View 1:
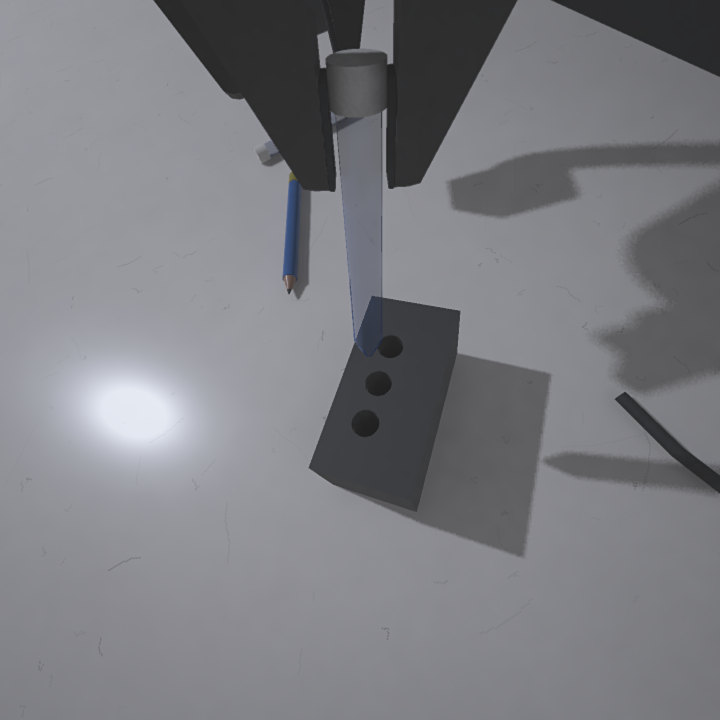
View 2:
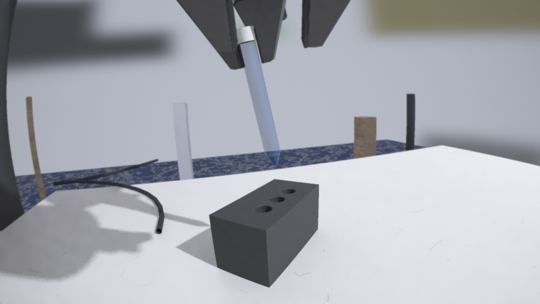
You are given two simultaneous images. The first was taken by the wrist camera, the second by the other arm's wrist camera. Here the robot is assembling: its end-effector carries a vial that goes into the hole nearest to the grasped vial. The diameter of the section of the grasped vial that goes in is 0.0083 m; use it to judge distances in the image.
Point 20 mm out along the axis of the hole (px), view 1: (369,357)

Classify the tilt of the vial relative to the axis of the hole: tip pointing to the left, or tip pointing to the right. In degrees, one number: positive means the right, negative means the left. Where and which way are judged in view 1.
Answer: -11.0

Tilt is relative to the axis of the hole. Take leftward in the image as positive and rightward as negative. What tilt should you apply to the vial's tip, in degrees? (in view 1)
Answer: -11.0°
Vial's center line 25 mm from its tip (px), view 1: (366,291)
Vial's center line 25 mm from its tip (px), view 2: (265,121)
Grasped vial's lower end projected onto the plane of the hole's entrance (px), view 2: (276,199)
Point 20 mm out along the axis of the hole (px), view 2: (275,165)
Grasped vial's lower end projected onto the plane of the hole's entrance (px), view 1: (378,381)
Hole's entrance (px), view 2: (276,199)
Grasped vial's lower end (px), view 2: (275,164)
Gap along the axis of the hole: 20.6 mm

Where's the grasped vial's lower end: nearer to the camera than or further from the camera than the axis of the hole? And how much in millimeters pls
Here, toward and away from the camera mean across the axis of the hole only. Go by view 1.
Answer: Further, 0.8 mm

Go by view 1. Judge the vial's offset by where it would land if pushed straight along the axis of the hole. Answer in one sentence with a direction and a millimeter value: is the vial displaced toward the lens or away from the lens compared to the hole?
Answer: It is displaced 0.8 mm away from the lens.

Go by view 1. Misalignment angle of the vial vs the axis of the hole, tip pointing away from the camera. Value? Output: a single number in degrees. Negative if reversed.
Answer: -10.5

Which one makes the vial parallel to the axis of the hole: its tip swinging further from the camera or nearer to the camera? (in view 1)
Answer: Further
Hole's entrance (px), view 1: (378,383)
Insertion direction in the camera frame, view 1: [0.18, 0.44, 0.88]
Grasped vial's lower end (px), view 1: (368,354)
